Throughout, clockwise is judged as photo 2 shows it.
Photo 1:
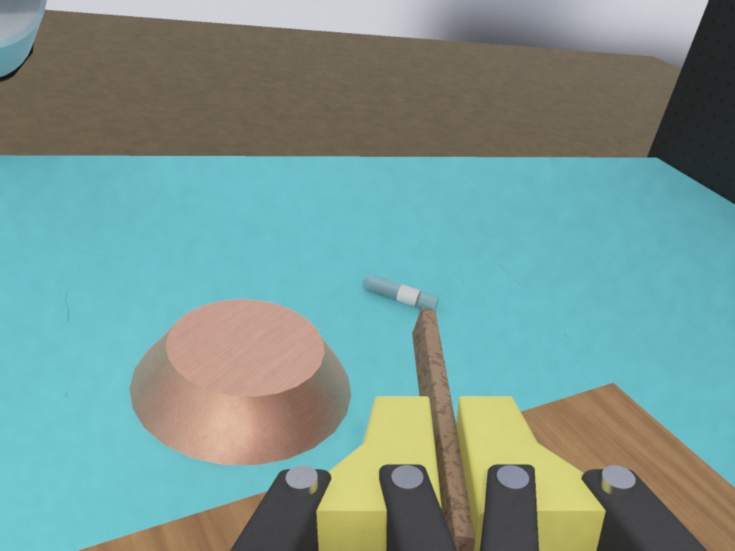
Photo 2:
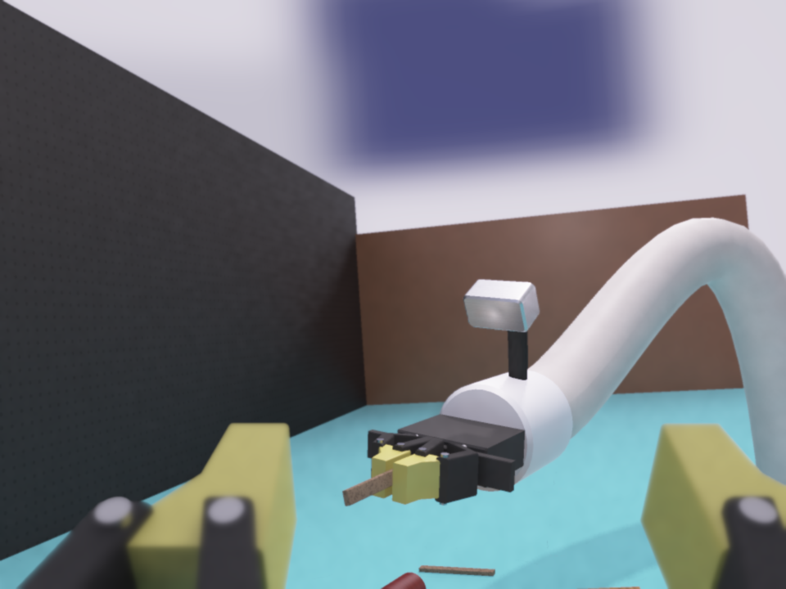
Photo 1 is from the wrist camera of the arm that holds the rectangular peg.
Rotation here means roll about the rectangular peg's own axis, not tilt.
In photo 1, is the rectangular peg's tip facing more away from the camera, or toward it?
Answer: away
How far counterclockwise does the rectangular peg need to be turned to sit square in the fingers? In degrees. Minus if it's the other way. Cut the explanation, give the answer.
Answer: -15
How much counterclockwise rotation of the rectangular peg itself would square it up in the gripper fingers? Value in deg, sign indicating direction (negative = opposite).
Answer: -15
